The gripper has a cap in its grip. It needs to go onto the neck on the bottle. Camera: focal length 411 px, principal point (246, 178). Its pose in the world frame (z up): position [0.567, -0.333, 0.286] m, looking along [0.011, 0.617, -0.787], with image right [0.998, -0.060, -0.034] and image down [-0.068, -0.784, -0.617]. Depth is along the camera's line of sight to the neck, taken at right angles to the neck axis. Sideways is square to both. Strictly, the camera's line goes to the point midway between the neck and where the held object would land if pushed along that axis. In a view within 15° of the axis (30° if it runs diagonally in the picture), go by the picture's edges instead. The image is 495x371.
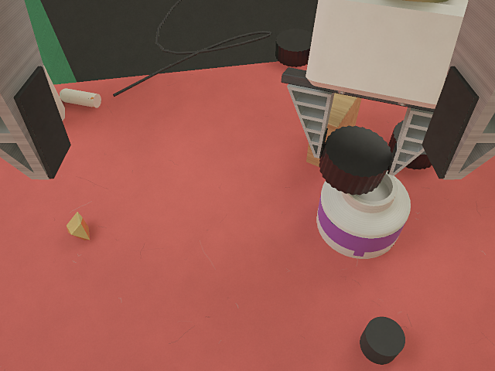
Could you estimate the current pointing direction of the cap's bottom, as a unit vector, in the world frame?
[-0.09, 0.04, -0.99]
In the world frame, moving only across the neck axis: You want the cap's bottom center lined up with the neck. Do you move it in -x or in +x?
+x
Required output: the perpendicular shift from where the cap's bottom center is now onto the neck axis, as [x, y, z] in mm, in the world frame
[14.6, -5.9, 0.0]
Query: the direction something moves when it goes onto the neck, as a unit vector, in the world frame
[0.00, 0.00, -1.00]
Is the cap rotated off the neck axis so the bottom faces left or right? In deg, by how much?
left, 6°
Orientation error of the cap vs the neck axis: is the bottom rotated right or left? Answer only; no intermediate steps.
left
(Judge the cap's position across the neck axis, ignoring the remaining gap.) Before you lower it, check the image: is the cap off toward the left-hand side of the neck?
Yes
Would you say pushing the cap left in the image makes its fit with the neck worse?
Yes
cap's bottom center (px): (350, 168)
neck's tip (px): (370, 183)
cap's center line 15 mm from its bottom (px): (356, 155)
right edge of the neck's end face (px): (396, 190)
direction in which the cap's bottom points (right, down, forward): [-0.06, 0.59, 0.81]
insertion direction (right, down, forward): [0.03, 0.62, 0.79]
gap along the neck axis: 10.7 mm
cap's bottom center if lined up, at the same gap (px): (373, 174)
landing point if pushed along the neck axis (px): (347, 178)
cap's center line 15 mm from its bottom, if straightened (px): (354, 154)
